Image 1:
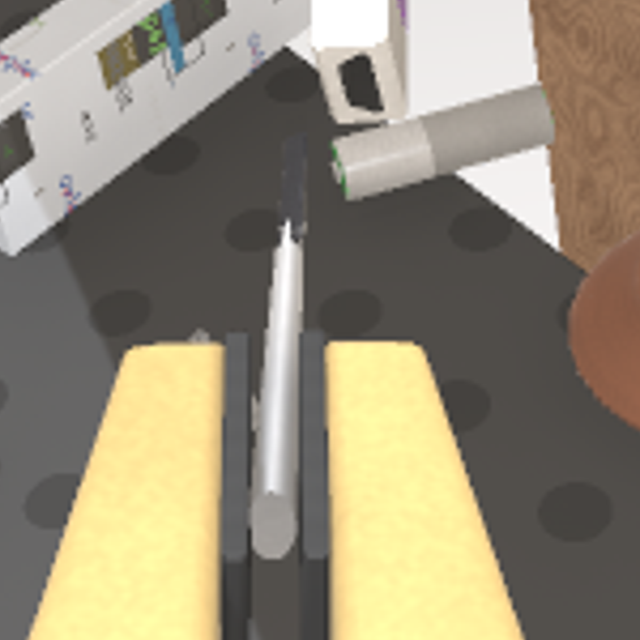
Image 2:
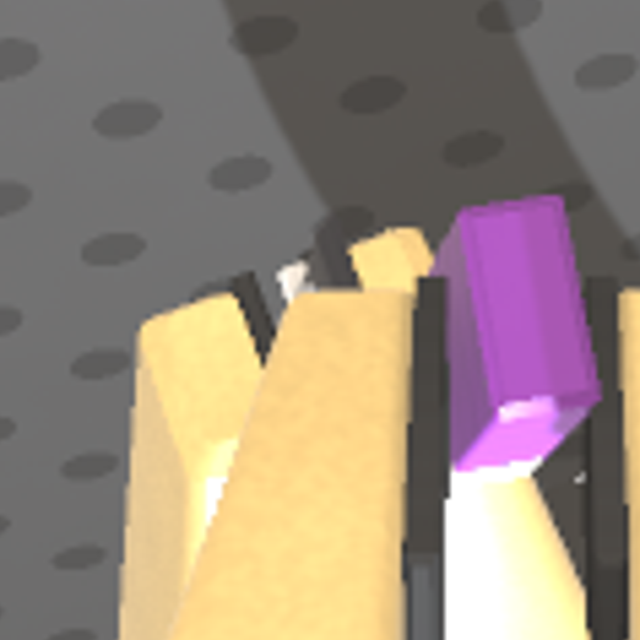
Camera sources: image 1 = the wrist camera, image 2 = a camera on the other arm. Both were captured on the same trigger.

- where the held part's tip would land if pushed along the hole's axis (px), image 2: (341, 265)
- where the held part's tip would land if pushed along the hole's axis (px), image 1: (296, 153)
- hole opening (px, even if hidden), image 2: (467, 391)
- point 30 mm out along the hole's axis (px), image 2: (410, 472)
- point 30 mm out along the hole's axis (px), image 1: (354, 528)
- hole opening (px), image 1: (359, 84)

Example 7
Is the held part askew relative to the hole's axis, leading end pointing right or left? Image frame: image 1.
right

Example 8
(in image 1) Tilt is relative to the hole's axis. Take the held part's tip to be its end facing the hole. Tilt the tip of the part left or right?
Left

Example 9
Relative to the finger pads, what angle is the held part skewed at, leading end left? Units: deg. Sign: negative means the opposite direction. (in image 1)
-4
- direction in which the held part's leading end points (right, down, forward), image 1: [0.04, -0.72, 0.69]

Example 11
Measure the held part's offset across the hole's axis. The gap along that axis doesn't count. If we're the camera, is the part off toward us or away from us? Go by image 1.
away from us
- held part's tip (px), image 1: (296, 156)
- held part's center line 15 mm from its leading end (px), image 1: (283, 350)
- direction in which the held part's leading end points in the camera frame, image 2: [0.14, -0.48, -0.87]

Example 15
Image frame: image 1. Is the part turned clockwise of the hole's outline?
Yes.

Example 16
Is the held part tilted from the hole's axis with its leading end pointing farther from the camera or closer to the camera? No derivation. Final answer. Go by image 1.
farther

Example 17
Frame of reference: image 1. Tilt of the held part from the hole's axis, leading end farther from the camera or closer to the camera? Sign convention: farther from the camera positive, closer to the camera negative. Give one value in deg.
4
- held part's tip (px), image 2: (341, 266)

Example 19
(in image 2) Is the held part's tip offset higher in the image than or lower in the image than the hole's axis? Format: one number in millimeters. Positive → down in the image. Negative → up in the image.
-6.6

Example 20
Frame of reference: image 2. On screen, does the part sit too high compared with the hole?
Yes
